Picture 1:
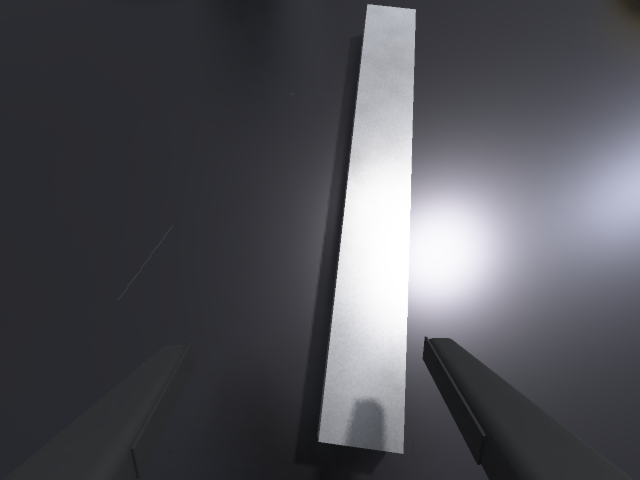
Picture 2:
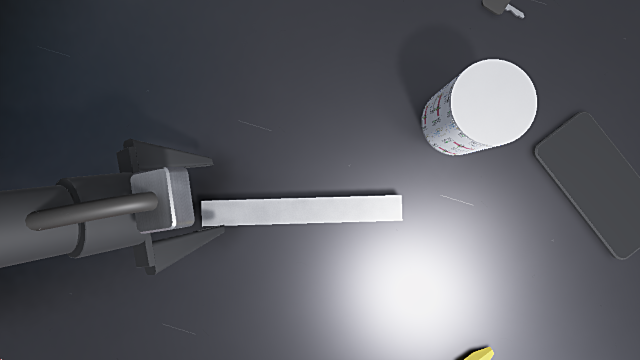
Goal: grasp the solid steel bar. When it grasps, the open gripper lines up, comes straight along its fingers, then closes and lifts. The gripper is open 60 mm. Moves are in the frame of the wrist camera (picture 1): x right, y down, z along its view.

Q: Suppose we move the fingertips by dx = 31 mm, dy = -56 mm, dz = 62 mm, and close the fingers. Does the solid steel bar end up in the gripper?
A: Yes.
